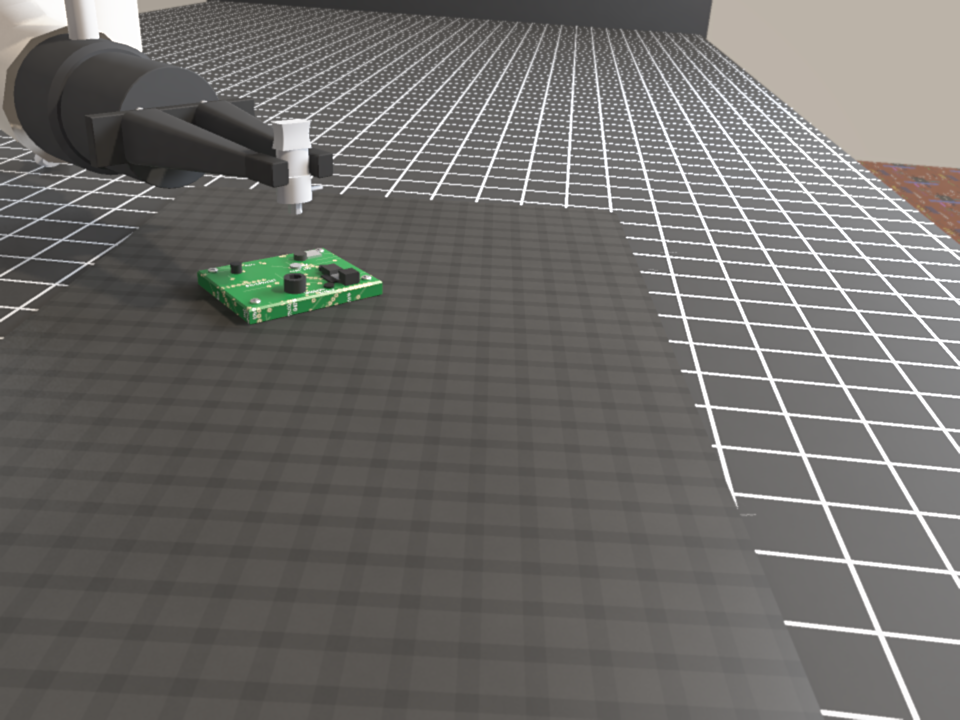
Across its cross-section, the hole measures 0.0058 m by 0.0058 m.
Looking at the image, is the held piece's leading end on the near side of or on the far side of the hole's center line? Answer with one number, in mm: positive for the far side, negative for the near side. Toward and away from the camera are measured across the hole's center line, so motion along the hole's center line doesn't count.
+1.9

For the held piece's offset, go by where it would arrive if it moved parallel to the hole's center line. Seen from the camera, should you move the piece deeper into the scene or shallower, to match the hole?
Shallower

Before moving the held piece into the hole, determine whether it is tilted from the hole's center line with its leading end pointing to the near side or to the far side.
Near side

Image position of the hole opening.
x=294, y=276

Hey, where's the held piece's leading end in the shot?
x=295, y=212

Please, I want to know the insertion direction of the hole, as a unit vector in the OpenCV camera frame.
[-0.06, 0.90, 0.42]

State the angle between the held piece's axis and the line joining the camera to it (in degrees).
76.2

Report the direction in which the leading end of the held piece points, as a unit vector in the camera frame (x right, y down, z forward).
[-0.04, 0.92, 0.38]

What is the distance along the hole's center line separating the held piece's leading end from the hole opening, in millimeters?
28.6

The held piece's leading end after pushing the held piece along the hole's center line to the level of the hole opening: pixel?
x=297, y=275

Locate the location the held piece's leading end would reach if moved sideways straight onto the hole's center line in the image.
x=292, y=214
